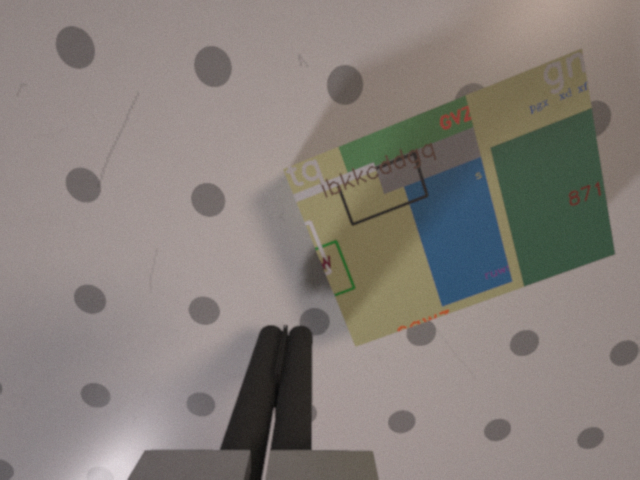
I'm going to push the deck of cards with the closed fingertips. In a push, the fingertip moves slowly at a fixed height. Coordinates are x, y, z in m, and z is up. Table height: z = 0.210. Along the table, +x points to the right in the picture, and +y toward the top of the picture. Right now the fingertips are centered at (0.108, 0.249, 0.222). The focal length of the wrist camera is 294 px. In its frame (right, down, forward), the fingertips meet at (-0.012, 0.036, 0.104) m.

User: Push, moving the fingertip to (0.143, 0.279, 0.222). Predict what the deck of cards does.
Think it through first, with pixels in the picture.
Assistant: The push goes from (285, 343) to (388, 262).
In the picture, it goes mostly right.
The center of mass is at (444, 210). Projected to the push's height, it's at (448, 211).
The push's line passes through the center of mass.
Pushing right, through the center of mass, slides it with almost no turn.
Answer: It slides along with almost no turn.

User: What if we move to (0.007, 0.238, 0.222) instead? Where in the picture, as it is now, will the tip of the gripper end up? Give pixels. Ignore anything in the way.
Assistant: (1, 375)

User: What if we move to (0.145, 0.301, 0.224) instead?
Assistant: (400, 193)

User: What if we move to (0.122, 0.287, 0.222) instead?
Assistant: (326, 238)
